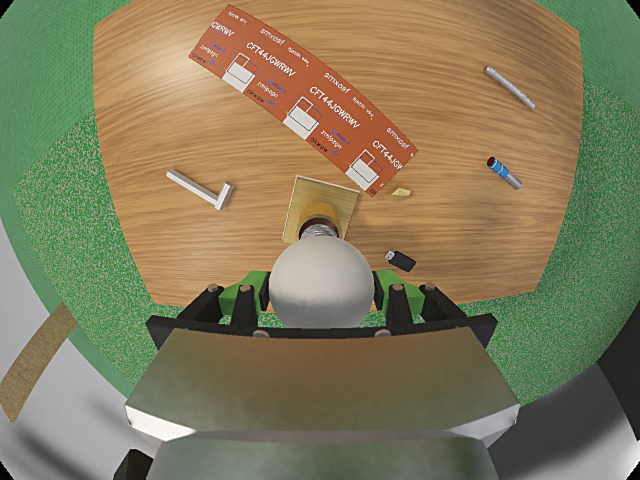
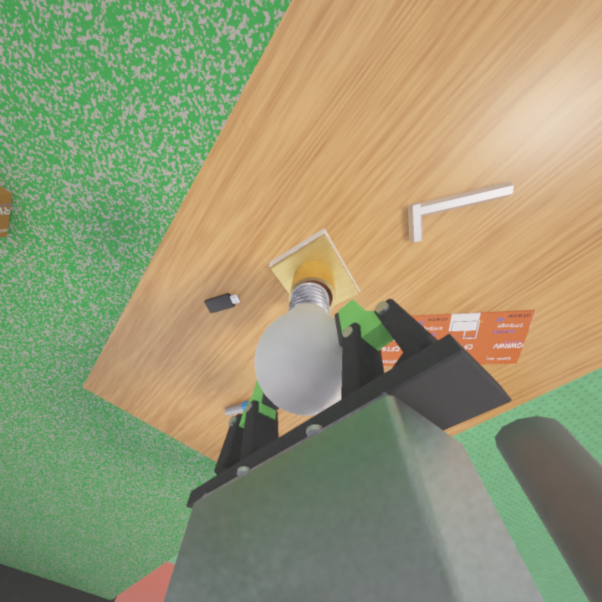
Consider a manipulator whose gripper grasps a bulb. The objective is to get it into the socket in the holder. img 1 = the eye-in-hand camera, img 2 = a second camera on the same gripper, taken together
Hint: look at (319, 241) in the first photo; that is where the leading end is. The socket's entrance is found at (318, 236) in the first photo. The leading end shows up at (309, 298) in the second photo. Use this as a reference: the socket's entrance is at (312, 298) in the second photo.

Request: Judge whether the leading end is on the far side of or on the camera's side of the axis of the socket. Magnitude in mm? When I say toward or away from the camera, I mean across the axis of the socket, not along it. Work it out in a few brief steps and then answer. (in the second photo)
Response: The second photo: leading end at (309, 298), socket at (312, 298)
The first photo: leading end at (319, 241), socket at (318, 236)
Let g be the gap along the axis, d the offset away from the second photo's camera, and s the offset to the right in the second photo
s ≈ -1.9 mm
In the second photo it looks 0.2 mm out along the axis: 0.49 g + 0.87 d + 0.01 s = 0.2
In the first photo it looks 3.2 mm out along the axis: 0.4 g - 0.61 d - 0.69 s = 3.2
Solving: g = 2.7 mm, d = -1.3 mm
=> 1.3 mm to the camera's side

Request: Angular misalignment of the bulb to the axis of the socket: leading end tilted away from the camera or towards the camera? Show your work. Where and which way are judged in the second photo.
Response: If it were straight, the bulb would be seen about 29° from end-on
It's seen about 32° from end-on
Its rear end leans 32 - 29 = 3° away from the camera, so its leading end points towards the camera
=> Towards
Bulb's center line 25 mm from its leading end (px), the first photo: (319, 258)
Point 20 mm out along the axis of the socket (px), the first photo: (318, 249)
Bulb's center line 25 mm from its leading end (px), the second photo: (308, 321)
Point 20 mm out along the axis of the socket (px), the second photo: (311, 314)
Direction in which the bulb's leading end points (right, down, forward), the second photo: [0.06, -0.56, 0.82]
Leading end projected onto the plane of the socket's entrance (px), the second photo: (309, 296)
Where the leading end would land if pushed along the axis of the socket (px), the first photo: (319, 239)

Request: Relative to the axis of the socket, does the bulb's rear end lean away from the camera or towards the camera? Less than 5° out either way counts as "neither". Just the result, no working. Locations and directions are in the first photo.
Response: neither

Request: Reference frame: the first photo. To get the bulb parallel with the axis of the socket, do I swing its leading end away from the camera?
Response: No

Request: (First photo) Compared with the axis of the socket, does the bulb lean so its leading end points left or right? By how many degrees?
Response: 1° left
